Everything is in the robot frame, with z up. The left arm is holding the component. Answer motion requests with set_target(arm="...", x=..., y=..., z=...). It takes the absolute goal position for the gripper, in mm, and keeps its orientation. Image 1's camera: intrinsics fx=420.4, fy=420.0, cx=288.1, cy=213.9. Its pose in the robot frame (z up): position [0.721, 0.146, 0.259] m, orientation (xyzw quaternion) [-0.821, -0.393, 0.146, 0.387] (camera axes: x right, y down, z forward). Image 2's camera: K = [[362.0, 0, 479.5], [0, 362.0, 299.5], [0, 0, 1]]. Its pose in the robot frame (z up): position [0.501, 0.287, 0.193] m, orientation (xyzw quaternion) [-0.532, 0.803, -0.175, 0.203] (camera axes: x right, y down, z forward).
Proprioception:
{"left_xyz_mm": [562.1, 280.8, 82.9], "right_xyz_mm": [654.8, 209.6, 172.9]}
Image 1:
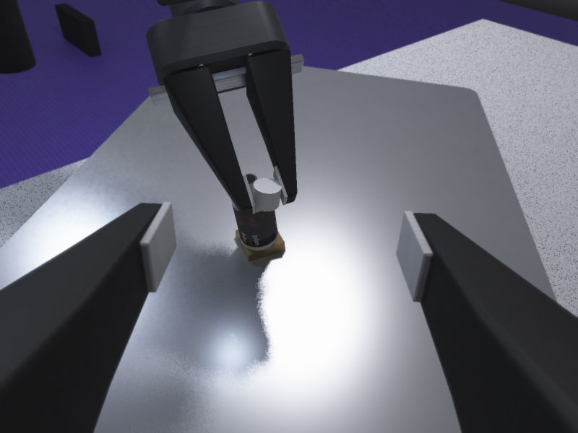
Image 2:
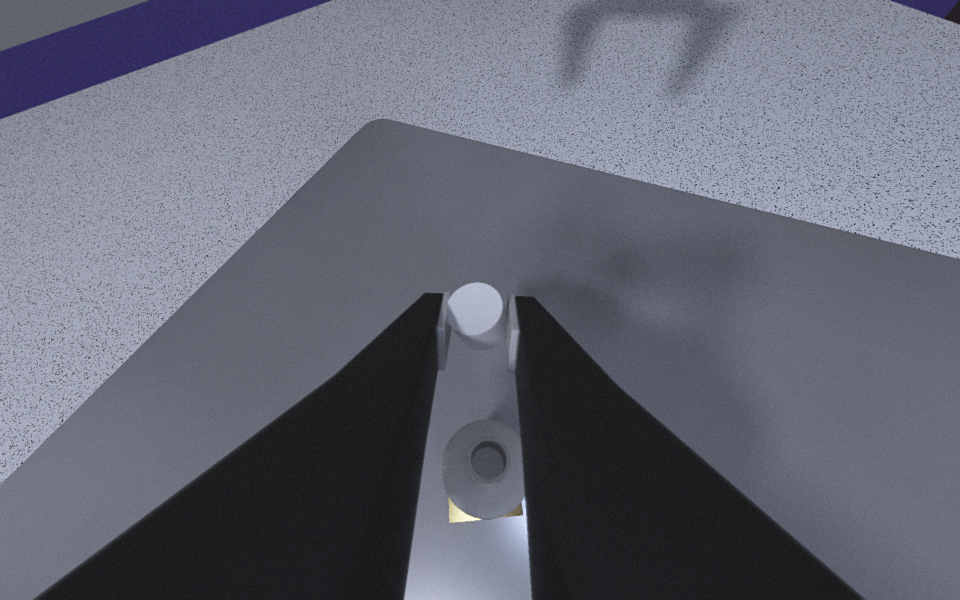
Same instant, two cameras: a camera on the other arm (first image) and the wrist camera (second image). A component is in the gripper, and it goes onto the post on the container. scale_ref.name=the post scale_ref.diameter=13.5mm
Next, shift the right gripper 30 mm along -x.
set_target(arm="right", x=624.8, y=209.6, z=172.9)
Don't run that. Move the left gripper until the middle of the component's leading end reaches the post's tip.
set_target(arm="left", x=523.4, y=295.3, z=73.0)
